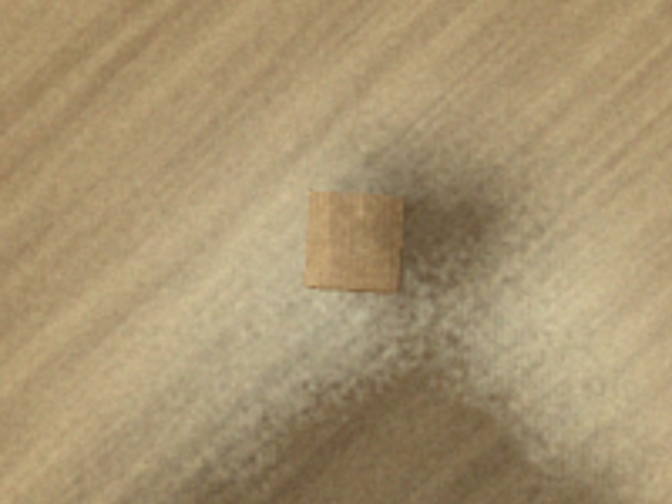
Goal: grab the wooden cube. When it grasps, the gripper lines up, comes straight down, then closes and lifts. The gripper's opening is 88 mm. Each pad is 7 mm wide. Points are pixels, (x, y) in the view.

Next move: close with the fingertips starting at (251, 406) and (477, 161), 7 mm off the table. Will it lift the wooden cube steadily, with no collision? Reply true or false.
false
